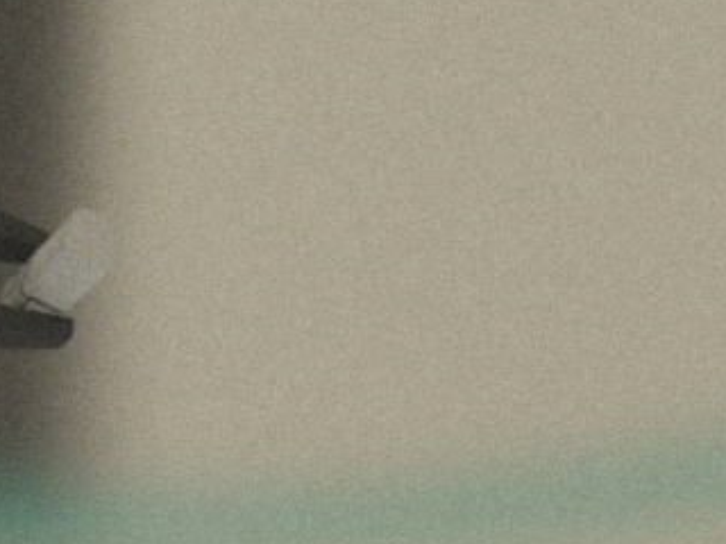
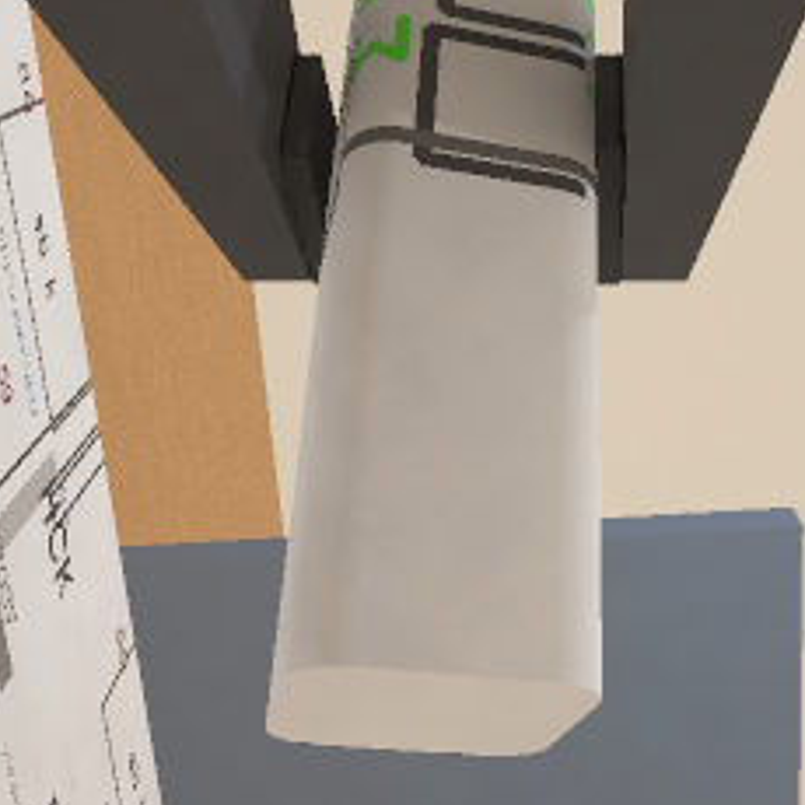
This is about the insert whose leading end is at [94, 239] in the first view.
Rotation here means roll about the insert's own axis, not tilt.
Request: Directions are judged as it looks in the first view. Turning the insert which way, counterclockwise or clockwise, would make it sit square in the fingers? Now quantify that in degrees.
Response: 16° counterclockwise
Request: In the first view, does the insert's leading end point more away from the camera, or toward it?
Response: toward
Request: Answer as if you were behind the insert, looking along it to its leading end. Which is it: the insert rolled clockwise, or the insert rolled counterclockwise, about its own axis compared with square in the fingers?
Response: counterclockwise
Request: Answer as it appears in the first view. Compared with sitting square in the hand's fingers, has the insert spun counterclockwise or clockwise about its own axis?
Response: clockwise
